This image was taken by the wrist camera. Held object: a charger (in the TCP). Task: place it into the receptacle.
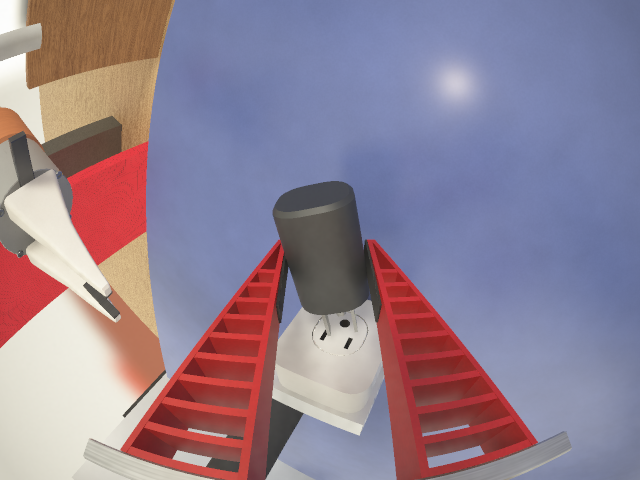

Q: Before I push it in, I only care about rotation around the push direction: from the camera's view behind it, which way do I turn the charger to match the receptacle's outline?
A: Clockwise
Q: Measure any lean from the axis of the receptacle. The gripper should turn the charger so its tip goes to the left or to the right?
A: So the tip goes to the left.
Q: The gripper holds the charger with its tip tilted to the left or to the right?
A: The tip is tilted to the right.
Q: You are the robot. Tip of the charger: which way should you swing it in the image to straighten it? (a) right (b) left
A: b
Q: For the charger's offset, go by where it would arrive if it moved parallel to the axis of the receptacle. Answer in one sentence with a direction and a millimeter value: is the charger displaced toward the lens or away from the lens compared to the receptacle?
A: It is displaced 1 mm away from the lens.
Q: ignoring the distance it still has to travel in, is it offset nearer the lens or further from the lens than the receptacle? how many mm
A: further from the lens, 1 mm
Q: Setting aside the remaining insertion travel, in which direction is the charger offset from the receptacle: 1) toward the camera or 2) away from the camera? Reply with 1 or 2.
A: 2
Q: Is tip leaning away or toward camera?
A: toward
